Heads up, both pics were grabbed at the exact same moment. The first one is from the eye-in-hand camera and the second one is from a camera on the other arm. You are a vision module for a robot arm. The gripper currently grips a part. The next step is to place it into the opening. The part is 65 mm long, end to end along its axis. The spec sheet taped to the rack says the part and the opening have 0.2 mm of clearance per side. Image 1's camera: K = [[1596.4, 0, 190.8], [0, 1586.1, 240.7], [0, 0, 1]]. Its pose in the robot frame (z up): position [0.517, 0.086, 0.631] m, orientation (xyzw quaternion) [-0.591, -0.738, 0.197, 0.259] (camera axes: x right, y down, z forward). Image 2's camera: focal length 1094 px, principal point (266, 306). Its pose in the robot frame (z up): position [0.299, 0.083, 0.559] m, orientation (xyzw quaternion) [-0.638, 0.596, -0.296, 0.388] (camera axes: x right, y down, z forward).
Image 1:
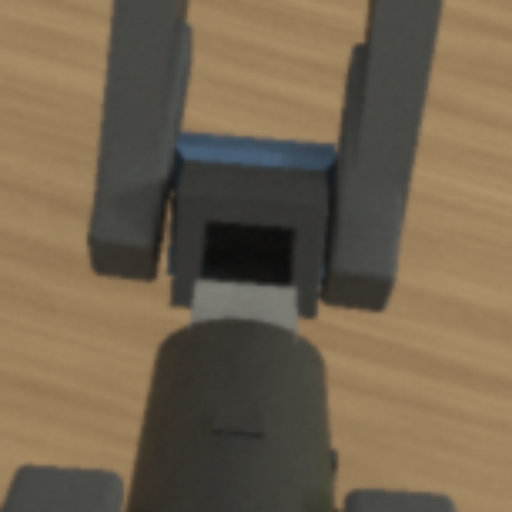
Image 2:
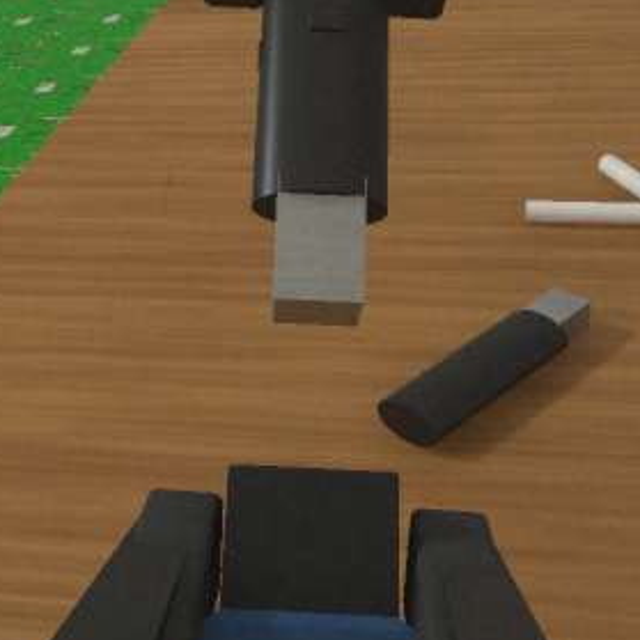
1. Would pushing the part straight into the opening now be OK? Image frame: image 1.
Yes. It's lined up and straight, so slide it straight in.
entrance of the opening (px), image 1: (247, 256)
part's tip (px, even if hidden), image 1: (243, 316)
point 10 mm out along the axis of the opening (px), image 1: (246, 282)
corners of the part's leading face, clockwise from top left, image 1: (198, 280), (293, 288), (287, 351), (193, 343)
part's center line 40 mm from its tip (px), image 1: (233, 472)
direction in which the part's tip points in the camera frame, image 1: [0.05, -0.30, 0.95]
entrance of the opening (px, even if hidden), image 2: (310, 484)
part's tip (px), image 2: (316, 313)
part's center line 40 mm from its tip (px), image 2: (324, 47)
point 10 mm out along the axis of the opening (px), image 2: (313, 402)
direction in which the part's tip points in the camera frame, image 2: [-0.05, 0.92, -0.40]
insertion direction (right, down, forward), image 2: [-0.05, 0.92, -0.40]
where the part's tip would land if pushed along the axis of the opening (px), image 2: (310, 484)
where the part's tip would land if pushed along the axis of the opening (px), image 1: (247, 256)
